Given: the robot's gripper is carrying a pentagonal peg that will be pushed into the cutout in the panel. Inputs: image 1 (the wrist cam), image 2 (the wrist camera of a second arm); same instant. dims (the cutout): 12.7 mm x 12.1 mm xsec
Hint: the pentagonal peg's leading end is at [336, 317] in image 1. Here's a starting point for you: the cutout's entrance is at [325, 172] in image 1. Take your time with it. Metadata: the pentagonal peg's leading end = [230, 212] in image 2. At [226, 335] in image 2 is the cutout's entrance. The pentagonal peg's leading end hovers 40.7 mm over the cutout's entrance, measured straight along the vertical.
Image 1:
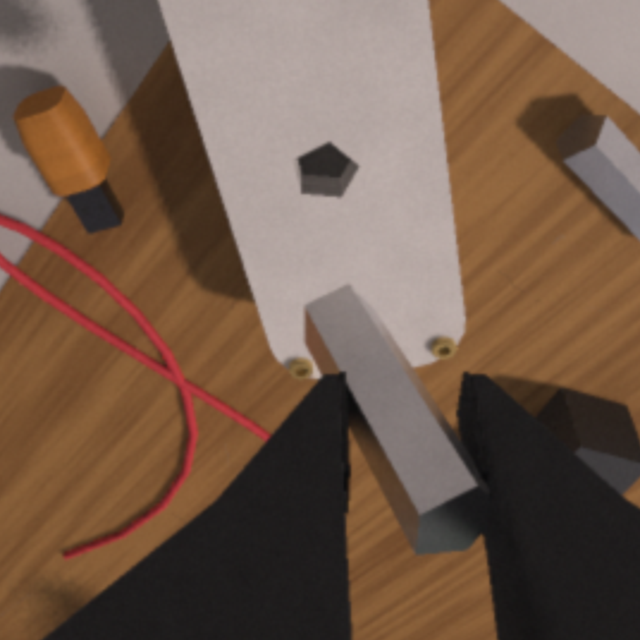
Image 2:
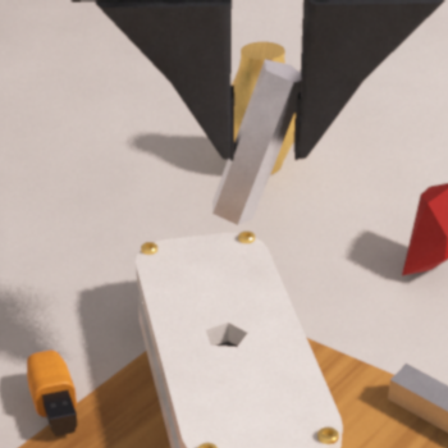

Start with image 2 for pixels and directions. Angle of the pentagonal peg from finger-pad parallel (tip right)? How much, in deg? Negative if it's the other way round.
-19
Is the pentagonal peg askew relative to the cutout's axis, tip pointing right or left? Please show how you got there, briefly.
Tip at [230, 212]
30 mm back along its center line: [269, 110]
If it were straight, that would be at [231, 108]
The difference has a component of 38.2 px right
At about 3.94 px/mm, that's 38.2 / 3.94 = 9.7 mm
Its tail end leans asin(9.7 / 30) = 19° that way, so its tip points left
=> Left
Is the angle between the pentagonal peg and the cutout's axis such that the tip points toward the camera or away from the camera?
Toward
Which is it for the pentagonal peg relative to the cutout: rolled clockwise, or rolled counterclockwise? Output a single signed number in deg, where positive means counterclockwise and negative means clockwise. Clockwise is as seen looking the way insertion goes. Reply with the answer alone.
-12
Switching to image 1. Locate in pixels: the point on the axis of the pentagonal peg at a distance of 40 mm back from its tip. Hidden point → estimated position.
[454, 518]
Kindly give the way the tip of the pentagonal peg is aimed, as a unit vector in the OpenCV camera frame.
[-0.32, -0.57, 0.76]
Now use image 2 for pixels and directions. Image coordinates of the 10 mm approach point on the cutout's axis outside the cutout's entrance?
[226, 307]
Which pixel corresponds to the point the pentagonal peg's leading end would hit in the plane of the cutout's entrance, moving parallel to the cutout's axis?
[229, 334]
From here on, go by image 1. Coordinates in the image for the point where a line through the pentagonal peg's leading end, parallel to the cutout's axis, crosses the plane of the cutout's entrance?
[330, 170]
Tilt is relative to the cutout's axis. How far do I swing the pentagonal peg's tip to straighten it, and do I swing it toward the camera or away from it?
3°, toward the camera
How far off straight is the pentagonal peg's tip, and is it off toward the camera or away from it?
3°, away from the camera
